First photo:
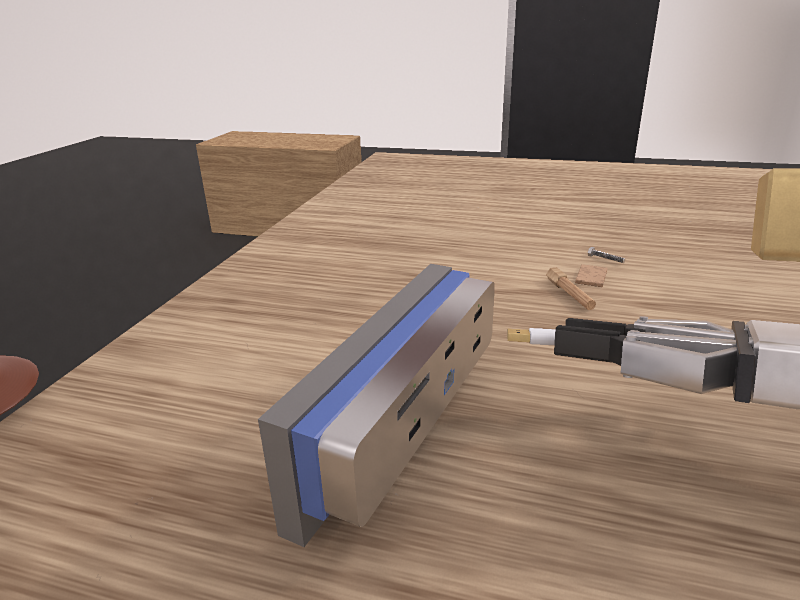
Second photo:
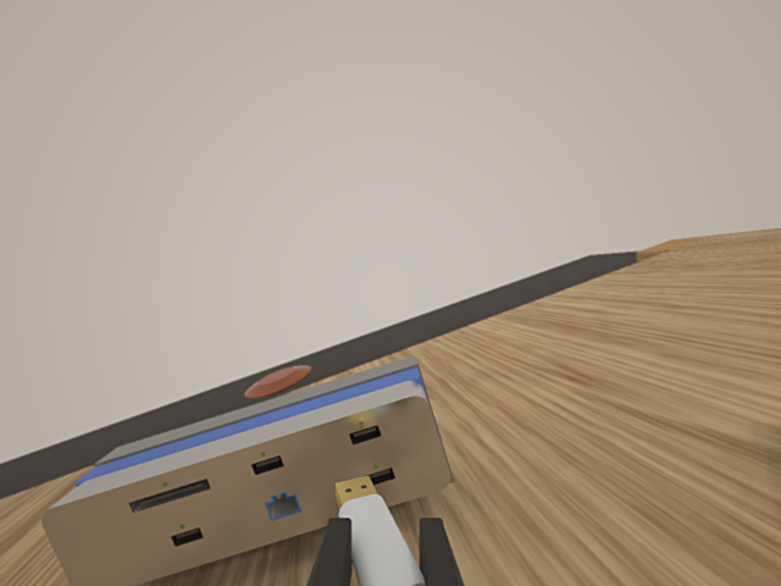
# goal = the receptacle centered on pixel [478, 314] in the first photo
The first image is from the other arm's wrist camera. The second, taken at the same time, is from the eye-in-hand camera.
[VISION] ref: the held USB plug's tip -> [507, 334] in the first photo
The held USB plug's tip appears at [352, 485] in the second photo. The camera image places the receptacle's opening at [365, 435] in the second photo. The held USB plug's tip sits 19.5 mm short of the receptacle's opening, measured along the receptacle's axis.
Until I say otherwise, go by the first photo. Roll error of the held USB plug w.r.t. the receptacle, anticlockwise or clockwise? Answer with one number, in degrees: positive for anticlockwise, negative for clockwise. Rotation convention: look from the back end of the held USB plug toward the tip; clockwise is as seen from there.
-17

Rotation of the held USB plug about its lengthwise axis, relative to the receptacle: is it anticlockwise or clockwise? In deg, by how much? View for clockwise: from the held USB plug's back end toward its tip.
17° clockwise

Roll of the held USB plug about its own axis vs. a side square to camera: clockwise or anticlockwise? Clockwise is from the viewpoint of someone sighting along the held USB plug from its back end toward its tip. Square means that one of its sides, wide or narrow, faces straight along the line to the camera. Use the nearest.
anticlockwise

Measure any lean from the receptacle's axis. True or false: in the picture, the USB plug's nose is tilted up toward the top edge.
False

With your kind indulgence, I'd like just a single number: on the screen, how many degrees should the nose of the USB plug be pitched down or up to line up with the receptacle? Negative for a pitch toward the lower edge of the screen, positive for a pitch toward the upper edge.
+9°

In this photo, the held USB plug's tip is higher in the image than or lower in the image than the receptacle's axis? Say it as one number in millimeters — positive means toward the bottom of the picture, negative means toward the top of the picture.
7.9

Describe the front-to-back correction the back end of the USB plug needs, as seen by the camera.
Leaning toward the camera

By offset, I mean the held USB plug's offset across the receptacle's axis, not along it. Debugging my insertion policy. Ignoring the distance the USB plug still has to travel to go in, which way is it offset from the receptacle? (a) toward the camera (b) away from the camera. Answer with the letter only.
a

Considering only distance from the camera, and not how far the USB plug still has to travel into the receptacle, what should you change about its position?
Move it farther from the camera

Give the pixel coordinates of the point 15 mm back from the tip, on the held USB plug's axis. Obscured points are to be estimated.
[535, 336]

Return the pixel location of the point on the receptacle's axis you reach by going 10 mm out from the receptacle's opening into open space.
[494, 317]

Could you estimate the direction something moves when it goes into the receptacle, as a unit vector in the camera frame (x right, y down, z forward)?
[-0.89, -0.19, 0.41]

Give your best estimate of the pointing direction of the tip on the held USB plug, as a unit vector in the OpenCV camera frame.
[-0.99, -0.05, 0.13]

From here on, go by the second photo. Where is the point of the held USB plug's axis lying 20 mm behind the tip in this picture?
[368, 525]

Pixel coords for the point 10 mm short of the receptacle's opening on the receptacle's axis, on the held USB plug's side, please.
[364, 449]

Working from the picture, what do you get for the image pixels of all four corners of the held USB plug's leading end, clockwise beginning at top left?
[335, 482], [368, 475], [368, 487], [335, 495]

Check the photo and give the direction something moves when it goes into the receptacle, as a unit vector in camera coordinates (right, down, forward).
[-0.03, -0.10, 0.99]

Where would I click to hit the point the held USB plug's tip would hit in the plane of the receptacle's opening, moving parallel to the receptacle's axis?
[355, 451]

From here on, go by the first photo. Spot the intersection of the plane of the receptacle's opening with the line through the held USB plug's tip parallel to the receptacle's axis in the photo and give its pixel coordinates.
[474, 327]
